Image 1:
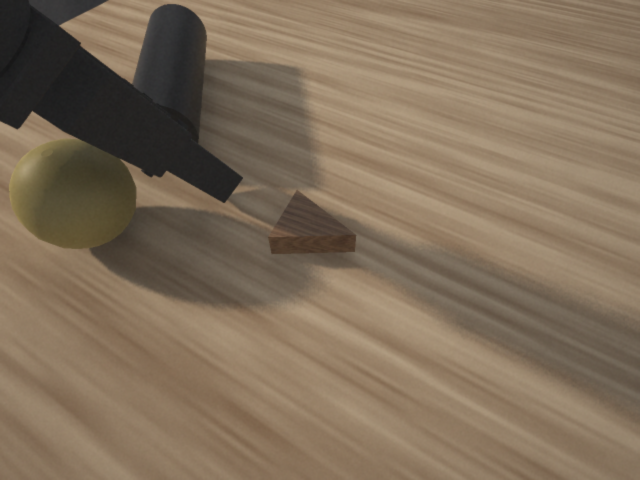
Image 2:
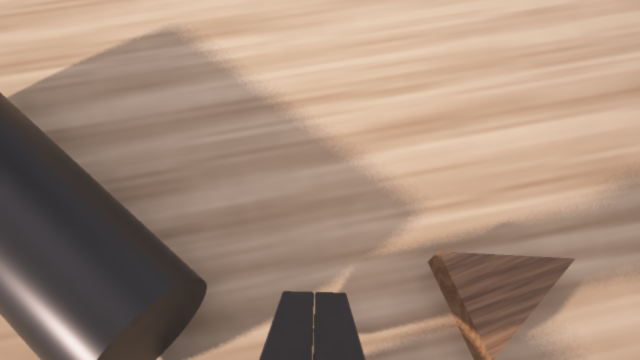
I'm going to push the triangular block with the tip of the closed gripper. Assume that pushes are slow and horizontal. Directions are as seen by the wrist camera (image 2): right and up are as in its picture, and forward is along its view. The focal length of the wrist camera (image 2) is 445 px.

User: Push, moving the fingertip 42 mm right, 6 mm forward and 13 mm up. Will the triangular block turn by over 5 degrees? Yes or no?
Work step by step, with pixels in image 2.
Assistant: The push goes from (313, 320) to (453, 271).
In image 2, it goes mostly right.
The center of mass is at (493, 292).
The push's line passes above the center of mass.
Pushing right, above the center of mass, turns it clockwise.
Answer: Yes

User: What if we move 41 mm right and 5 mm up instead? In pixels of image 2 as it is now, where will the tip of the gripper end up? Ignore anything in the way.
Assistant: (454, 302)

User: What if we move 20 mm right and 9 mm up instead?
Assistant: (381, 289)
